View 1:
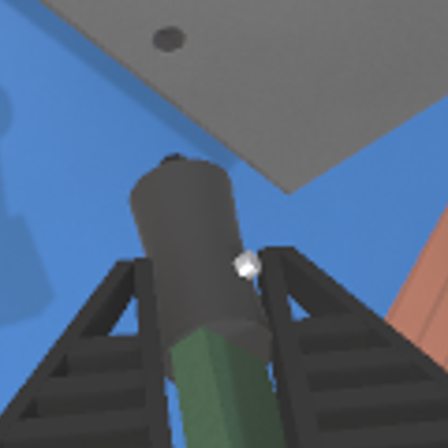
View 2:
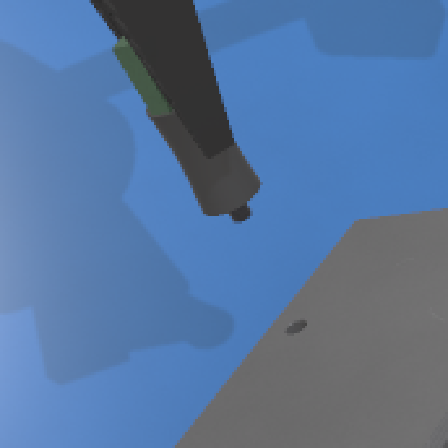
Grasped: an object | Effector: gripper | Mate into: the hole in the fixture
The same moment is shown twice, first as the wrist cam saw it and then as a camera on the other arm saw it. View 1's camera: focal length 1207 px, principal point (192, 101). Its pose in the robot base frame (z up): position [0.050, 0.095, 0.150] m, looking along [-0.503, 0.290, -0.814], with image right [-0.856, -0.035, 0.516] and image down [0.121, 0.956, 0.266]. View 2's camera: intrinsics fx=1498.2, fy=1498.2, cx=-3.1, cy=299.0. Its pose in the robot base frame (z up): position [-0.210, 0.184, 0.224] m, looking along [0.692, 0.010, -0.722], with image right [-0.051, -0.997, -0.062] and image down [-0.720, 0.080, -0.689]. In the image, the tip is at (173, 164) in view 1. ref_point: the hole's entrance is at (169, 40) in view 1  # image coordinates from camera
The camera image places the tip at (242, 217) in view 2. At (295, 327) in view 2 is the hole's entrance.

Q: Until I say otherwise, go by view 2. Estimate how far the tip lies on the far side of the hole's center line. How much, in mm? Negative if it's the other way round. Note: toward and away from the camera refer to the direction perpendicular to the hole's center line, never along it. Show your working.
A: View 2: tip at (242, 217), hole at (295, 327)
View 1: tip at (173, 164), hole at (169, 40)
Let g be the gap along the axis, d the offset away from view 2's camera, and s the offset to the right in view 2
s ≈ 1.2 mm
In view 2 it looks 21.7 mm out along the axis: 0.89 g + 0.45 d = 21.7
In view 1 it looks -1.5 mm across the axis (right is positive): -0.99 d + 0.17 s = -1.5
Solving: g = 23.5 mm, d = 1.7 mm
So: 1.7
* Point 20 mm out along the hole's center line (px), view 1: (185, 150)
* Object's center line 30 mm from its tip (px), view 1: (226, 387)
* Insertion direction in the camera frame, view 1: [-0.11, -0.68, 0.73]
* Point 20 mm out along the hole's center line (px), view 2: (247, 239)
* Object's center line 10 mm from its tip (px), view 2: (218, 172)
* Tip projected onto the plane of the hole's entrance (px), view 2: (299, 320)
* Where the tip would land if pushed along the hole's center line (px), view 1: (156, 33)
